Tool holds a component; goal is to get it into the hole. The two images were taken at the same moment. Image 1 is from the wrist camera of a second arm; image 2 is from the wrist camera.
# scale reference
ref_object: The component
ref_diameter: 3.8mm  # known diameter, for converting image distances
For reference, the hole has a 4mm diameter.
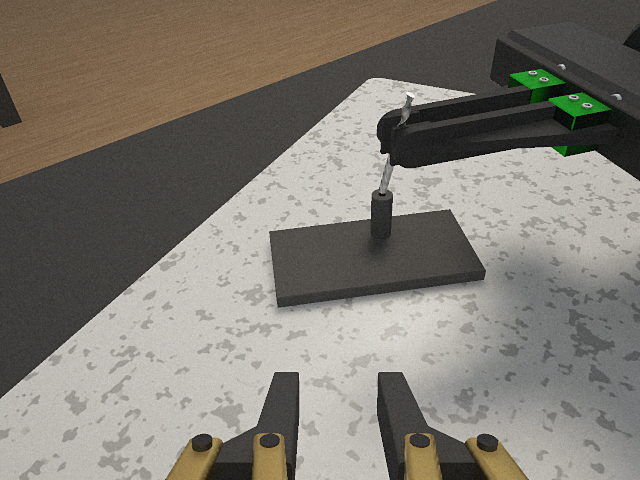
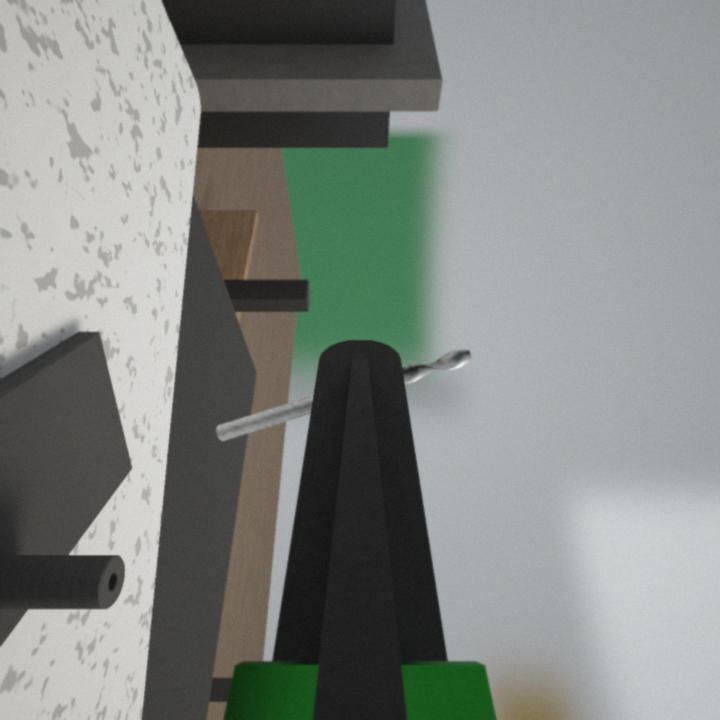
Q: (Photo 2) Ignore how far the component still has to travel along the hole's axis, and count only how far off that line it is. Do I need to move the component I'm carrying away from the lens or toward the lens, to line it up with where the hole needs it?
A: I need to move it away from the lens.

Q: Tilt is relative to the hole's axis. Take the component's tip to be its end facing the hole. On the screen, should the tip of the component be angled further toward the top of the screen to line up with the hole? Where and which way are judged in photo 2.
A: Yes

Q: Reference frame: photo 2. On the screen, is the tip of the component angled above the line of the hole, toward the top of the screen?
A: No

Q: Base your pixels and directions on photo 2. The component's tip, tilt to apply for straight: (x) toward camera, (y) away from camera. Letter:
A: x

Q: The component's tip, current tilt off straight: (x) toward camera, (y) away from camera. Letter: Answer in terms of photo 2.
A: y

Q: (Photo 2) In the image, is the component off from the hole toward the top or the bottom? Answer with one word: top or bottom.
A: top

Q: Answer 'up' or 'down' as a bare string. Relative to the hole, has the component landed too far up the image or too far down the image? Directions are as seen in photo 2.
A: up
